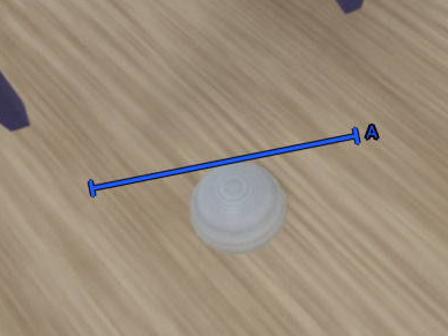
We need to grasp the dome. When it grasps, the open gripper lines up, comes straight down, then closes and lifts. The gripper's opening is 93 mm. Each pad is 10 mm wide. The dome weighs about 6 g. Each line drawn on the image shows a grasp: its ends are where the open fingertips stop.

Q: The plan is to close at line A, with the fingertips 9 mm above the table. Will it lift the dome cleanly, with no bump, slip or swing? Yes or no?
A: No
